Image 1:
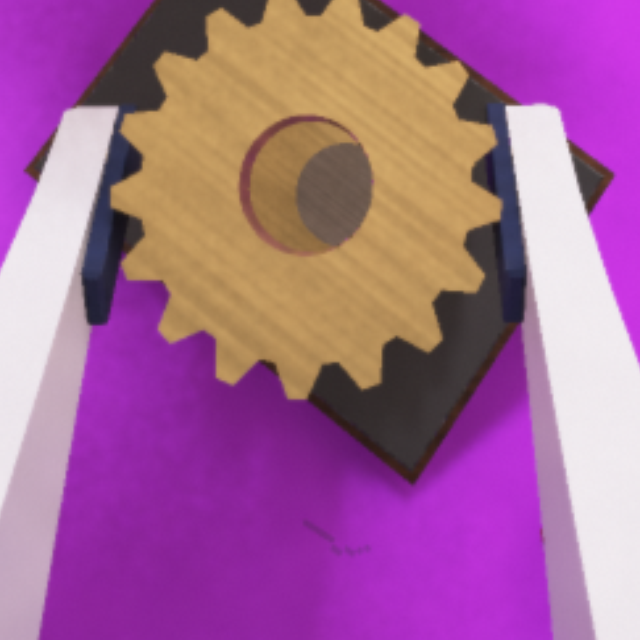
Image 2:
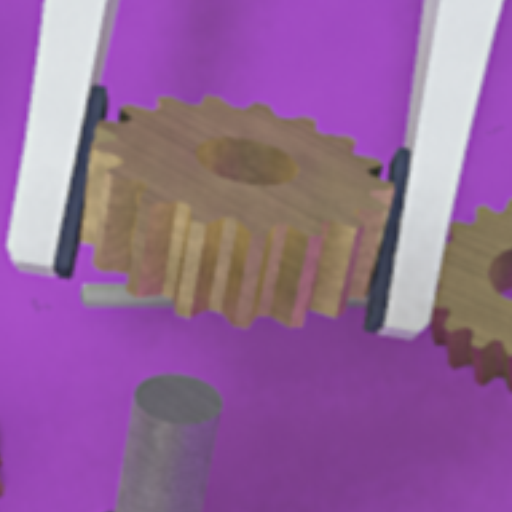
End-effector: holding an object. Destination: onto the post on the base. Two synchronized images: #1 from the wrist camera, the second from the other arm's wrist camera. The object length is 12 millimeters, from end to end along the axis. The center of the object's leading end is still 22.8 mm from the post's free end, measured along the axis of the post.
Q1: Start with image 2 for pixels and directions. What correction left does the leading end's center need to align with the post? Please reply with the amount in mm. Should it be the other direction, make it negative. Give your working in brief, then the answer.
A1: Leading end at (230, 248), post at (178, 398)
Gap along the axis ≈ 22.8 mm
Pushed straight on, it lands at (200, 406)
Its miss has a component of 23.3 px right
Scale that way ≈ 8.2 px/mm
Offset = 23.3 / 8.2 = 2.8 mm
=> 2.8
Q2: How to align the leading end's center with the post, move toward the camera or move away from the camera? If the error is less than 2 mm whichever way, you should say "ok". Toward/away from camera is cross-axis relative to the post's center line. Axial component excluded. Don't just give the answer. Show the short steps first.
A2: Leading end at (230, 248), post at (178, 398)
Gap along the axis ≈ 22.8 mm
Pushed straight on, it lands at (200, 406)
Its miss has a component of 4.7 px toward the camera
Scale that way ≈ 4.57 px/mm
Offset = 4.7 / 4.57 = 1.0 mm
=> ok
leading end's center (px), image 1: (311, 185)
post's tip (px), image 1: (345, 194)
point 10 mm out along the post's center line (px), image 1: (343, 195)
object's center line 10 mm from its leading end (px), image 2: (244, 173)
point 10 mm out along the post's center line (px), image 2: (190, 331)
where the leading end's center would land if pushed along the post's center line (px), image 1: (319, 185)
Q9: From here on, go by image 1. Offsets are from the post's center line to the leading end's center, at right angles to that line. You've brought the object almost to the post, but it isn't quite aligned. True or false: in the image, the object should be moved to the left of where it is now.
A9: False
